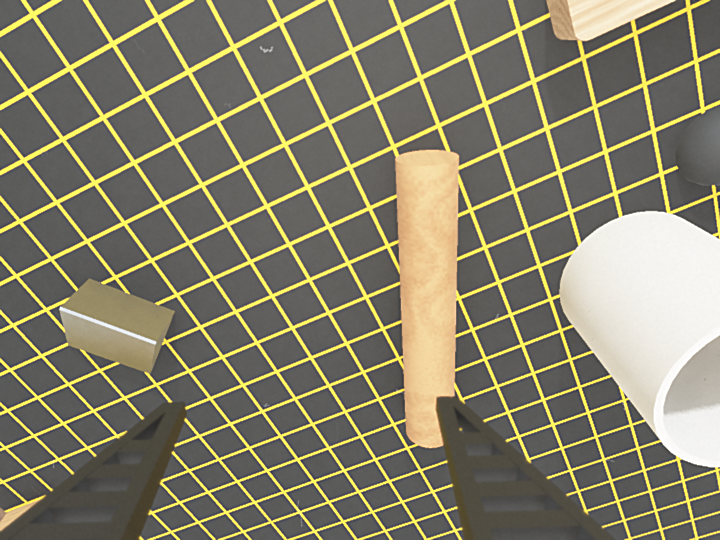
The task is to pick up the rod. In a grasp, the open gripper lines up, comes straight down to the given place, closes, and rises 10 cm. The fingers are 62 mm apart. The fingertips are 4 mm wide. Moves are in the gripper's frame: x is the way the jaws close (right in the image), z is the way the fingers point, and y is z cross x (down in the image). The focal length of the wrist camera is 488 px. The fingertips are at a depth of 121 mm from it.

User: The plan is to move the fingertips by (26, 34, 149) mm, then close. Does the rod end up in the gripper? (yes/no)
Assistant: no

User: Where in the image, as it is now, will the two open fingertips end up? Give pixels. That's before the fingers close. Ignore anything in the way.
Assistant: (322, 266) and (433, 265)
